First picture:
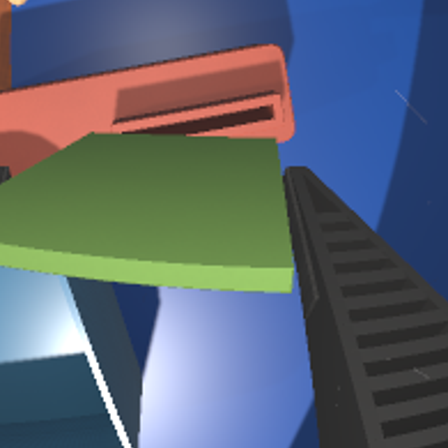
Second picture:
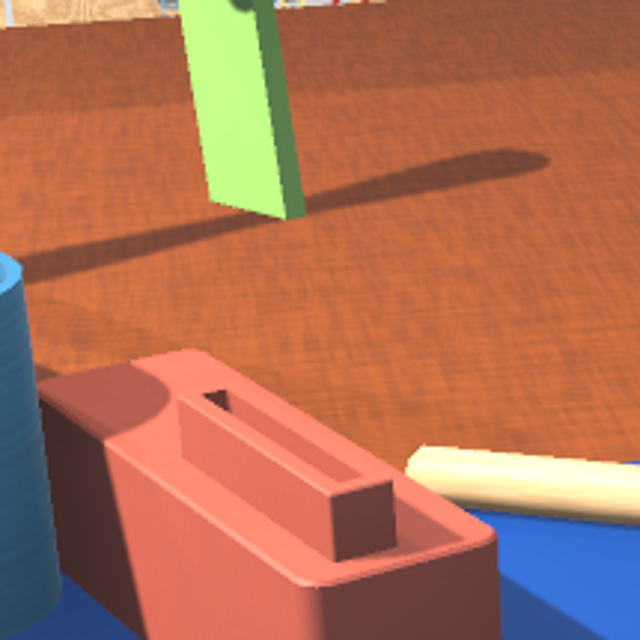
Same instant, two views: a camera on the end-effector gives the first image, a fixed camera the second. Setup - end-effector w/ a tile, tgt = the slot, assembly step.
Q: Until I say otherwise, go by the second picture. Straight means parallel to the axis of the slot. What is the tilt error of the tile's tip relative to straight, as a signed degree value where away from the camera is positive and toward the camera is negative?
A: -10°

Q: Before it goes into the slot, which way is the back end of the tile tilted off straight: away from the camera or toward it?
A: The back end is tilted 10° away from the camera.

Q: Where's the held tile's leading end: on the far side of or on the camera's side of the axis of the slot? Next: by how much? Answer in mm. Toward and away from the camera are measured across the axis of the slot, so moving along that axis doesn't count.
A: 7.0 mm to the far side

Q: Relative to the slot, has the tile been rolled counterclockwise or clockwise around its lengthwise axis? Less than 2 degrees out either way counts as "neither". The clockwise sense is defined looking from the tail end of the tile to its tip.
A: clockwise

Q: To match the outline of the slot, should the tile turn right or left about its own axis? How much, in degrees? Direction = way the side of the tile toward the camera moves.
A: 10 degrees right

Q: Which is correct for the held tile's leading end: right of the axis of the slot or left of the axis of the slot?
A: left

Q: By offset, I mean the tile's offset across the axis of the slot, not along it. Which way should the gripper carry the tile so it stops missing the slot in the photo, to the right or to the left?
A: It should carry it to the right.
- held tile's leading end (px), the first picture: [181, 141]
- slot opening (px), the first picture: [199, 125]
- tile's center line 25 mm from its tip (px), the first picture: [163, 165]
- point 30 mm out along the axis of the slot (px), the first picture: [206, 141]
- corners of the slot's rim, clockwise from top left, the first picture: [121, 132], [273, 104], [275, 118], [124, 146]
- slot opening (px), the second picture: [279, 433]
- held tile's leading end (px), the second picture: [256, 209]
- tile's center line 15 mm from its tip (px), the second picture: [240, 111]
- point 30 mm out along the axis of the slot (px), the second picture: [264, 251]
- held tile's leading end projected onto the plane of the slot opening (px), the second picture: [273, 419]
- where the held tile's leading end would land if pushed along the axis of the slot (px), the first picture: [177, 122]

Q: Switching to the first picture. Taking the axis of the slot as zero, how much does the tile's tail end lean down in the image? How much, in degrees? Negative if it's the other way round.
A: 2

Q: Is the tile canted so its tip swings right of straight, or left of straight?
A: Right

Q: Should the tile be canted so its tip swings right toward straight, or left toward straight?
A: Left
